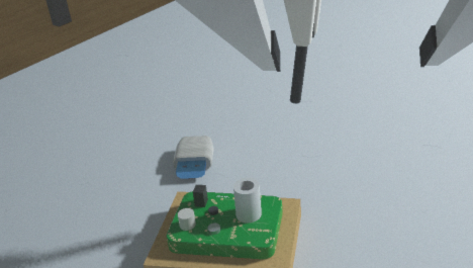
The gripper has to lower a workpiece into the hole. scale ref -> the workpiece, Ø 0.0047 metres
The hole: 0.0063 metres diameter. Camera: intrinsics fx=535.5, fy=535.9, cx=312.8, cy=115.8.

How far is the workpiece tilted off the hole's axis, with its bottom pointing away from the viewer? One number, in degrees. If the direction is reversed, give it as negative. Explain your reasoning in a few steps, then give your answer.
If it were straight, the workpiece would be seen about 59° from end-on
It's seen about 55° from end-on
Its back end leans 59 - 55 = 4° toward the viewer, so its bottom points away from the viewer
Answer: +4
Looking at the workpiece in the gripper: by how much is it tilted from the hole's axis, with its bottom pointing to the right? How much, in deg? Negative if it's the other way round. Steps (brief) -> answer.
Bottom at [295, 100]
20 mm back along its center line: [300, 59]
If it were straight, that would be at [294, 57]
The difference has a component of 5.7 px to the right
At about 2.49 px/mm, that's 5.7 / 2.49 = 2.3 mm
Its back end leans asin(2.3 / 20) = 7° that way, so its bottom points to the left
Answer: -7
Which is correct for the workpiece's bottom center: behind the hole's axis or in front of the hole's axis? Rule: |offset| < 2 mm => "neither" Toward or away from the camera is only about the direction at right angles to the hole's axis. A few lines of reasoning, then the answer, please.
Bottom at [295, 100], hole at [246, 185]
Gap along the axis ≈ 23.8 mm
Pushed straight in, it lands at [296, 146]
Its miss has a component of 36.0 px away from the viewer
Scale that way ≈ 1.44 px/mm
Offset = 36.0 / 1.44 = 25.0 mm
Answer: Behind
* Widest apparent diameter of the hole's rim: 16 px
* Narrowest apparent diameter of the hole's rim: 10 px
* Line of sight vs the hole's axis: 51°
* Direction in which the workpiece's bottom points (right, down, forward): [-0.12, 0.80, 0.59]
